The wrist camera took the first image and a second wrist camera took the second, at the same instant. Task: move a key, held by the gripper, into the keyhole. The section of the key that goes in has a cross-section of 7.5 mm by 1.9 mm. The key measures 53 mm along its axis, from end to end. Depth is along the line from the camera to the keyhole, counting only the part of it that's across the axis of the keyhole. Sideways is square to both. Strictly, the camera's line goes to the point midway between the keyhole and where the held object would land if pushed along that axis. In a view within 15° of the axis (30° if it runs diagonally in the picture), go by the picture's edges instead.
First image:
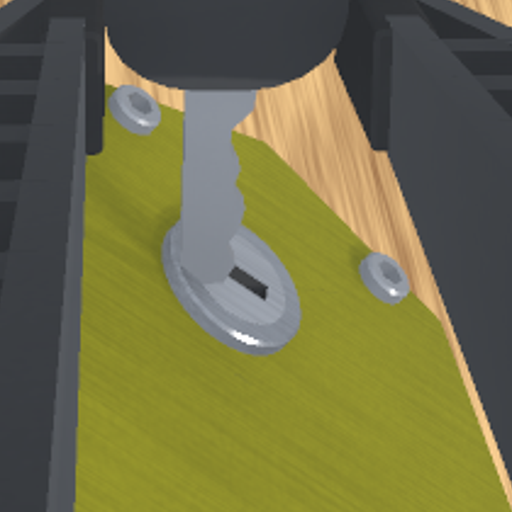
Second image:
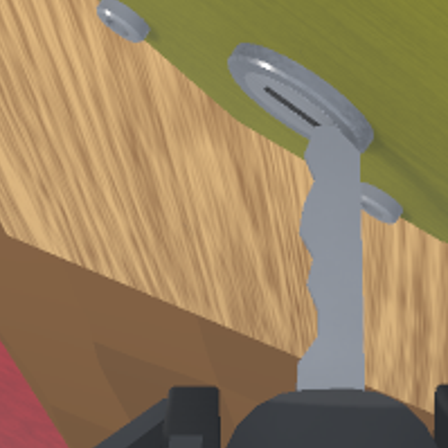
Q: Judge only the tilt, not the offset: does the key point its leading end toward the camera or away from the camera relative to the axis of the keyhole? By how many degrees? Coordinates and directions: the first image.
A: Away, 22°
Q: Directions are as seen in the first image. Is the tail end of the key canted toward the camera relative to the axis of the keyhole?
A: Yes
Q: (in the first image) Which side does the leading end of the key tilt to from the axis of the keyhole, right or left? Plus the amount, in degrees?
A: Right, 27°
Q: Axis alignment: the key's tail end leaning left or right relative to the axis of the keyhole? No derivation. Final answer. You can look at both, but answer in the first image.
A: Left
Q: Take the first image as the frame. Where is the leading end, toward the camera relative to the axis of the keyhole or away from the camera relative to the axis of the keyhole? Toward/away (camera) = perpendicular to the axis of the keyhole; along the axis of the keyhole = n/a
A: Toward
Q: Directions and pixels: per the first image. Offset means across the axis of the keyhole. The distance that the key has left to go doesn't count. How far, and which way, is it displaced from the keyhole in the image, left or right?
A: 1.9 mm left
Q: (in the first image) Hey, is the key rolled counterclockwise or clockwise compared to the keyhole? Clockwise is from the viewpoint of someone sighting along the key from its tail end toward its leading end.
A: Counterclockwise
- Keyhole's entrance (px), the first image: (238, 275)
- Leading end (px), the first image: (212, 276)
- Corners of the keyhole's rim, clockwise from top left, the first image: (211, 249), (267, 286), (265, 301), (208, 263)
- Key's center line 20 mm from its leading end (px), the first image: (218, 147)
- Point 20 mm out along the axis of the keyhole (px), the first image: (344, 169)
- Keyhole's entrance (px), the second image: (294, 108)
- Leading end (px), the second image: (325, 128)
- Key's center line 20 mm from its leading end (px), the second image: (328, 306)
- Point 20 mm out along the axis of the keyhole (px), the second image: (197, 253)
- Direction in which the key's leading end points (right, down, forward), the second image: [-0.01, -0.99, 0.12]
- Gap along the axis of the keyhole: 0.8 mm
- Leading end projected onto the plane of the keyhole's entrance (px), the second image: (329, 122)
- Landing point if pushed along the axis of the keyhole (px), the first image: (208, 280)
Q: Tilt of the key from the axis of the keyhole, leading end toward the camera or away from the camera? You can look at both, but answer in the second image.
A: Away
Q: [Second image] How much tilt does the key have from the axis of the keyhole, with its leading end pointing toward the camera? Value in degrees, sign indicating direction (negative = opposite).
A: -5
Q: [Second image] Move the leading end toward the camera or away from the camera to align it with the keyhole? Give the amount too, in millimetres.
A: Away, 3.5 mm
